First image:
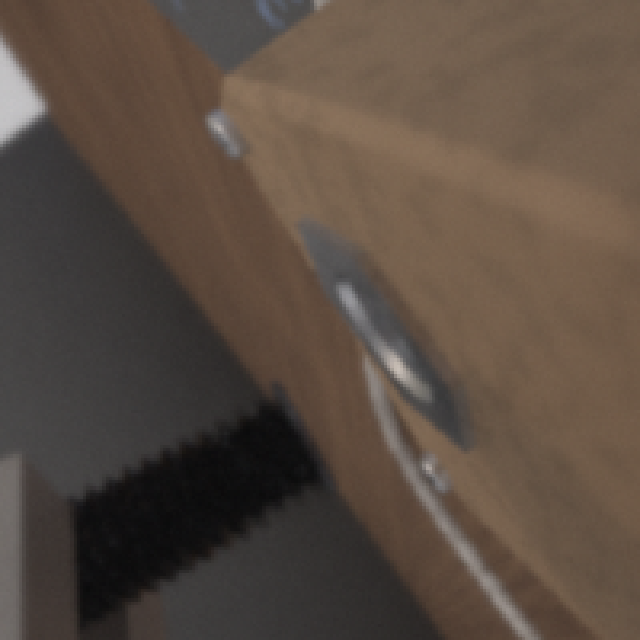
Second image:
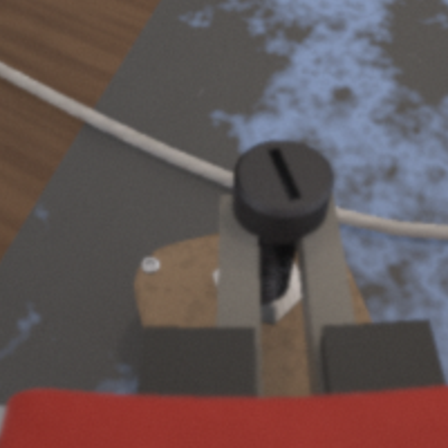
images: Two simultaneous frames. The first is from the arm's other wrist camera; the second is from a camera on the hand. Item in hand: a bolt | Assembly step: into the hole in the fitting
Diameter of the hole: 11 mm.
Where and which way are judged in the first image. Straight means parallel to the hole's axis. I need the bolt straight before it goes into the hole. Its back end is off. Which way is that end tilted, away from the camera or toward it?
Away from the camera.
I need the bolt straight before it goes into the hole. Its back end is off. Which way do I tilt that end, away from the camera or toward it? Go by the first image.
Toward the camera.
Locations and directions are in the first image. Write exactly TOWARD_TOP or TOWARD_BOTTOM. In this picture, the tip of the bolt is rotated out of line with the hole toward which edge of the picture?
TOWARD_BOTTOM
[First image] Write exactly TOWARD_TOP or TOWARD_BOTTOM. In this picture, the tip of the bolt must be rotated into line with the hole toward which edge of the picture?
TOWARD_TOP
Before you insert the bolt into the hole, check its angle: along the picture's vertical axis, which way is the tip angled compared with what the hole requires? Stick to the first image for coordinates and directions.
Down
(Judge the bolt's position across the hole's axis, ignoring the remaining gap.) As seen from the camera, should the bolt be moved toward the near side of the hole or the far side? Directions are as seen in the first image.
far
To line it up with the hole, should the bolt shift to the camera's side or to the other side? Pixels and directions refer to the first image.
the other side
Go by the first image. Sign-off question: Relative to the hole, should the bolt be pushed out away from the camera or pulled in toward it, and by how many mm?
Out away from the camera, 4.5 mm
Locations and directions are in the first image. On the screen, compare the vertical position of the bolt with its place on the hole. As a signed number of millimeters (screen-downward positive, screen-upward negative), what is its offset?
+2.5 mm
